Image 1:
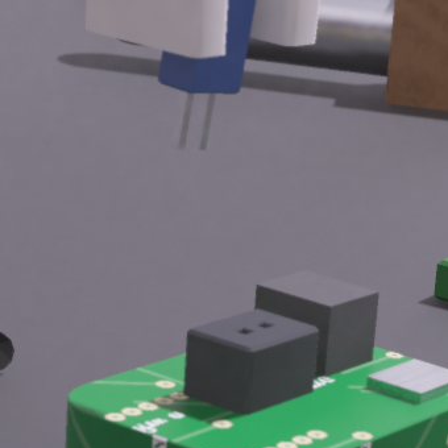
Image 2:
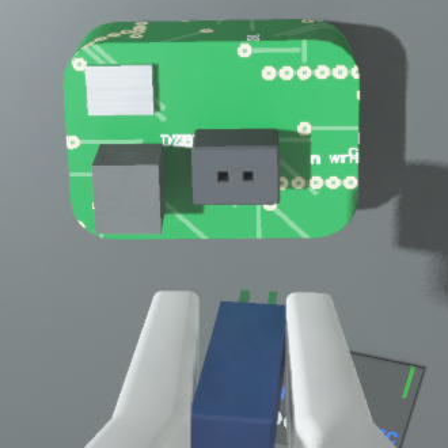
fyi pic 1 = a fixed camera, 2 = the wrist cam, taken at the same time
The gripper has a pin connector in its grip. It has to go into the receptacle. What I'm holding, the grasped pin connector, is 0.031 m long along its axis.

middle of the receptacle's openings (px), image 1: (253, 327)
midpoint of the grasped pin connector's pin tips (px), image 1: (188, 149)
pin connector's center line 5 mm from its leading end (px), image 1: (196, 103)
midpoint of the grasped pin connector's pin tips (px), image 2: (259, 294)
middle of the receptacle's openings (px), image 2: (236, 176)
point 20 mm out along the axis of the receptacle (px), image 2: (234, 241)
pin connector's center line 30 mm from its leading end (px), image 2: (231, 436)
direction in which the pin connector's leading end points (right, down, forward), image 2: [0.13, -0.21, 0.97]
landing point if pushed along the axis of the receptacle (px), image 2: (257, 229)
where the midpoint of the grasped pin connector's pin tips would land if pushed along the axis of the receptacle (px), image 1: (177, 314)
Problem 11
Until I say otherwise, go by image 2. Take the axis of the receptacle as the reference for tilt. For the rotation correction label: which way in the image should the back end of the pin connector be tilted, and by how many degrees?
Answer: Right, 6°
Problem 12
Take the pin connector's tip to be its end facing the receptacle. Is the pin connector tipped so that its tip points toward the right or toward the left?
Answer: Its tip points toward the right.
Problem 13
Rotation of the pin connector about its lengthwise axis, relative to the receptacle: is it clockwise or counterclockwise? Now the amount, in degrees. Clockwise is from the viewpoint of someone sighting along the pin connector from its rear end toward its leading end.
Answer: clockwise, 1°
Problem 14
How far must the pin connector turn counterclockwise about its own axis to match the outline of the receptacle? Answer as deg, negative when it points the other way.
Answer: 1
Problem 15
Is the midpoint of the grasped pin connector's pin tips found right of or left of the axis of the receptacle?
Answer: right
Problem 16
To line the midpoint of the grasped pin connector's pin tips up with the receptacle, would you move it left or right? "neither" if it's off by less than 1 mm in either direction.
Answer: left
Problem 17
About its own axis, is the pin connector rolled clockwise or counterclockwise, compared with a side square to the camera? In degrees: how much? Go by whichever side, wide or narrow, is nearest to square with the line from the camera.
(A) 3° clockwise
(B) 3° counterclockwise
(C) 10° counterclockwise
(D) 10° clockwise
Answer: C
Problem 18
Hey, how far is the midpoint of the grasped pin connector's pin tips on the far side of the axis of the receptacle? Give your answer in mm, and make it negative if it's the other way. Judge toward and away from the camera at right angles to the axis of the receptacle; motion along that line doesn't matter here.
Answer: 8.1
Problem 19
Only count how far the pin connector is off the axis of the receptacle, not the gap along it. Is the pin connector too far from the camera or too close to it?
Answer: Too far from the camera, by 8.1 mm.
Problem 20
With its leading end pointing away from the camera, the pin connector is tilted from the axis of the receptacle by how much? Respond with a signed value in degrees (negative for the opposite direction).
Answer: 3
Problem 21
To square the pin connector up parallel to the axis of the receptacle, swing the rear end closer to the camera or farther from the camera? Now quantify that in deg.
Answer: farther, 3°
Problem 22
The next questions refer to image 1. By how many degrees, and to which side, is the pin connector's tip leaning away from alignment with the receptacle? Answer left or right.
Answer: 6 degrees, left
